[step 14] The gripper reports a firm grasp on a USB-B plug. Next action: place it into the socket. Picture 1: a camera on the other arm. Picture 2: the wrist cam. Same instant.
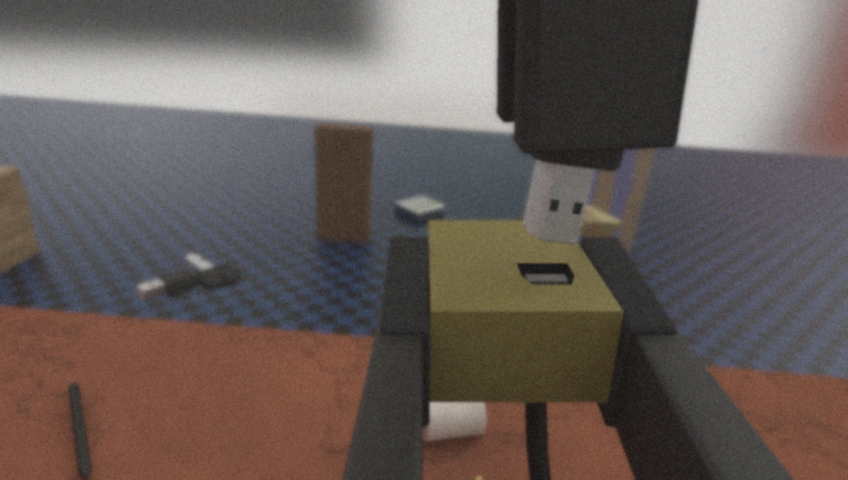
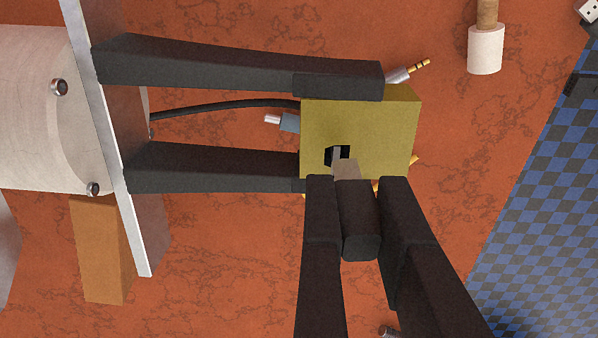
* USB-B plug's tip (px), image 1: (551, 234)
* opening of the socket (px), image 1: (546, 273)
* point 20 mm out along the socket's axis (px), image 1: (559, 149)
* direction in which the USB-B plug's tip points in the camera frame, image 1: [-0.13, 0.93, 0.34]
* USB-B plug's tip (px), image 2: (342, 168)
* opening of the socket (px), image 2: (336, 156)
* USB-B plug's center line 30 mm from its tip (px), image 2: (361, 247)
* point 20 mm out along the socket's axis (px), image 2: (343, 193)
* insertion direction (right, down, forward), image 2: [-0.01, -0.52, 0.85]
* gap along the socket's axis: 6.1 mm
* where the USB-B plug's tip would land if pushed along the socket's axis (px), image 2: (340, 158)
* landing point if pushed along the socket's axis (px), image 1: (548, 269)
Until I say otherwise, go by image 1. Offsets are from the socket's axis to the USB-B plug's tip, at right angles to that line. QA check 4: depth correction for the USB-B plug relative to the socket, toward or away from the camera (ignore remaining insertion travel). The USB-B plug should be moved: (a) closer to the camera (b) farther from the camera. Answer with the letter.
a
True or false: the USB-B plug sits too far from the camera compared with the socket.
True
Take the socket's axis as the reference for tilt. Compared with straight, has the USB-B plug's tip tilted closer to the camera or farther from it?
Closer to the camera.
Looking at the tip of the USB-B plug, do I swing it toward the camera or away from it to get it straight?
Away
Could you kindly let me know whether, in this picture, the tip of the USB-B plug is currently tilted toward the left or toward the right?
The tip is tilted toward the left.
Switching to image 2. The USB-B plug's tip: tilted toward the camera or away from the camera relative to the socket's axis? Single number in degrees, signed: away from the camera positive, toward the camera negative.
-8
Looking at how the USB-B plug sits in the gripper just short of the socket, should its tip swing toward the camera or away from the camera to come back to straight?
Its tip should swing 8° away from the camera.
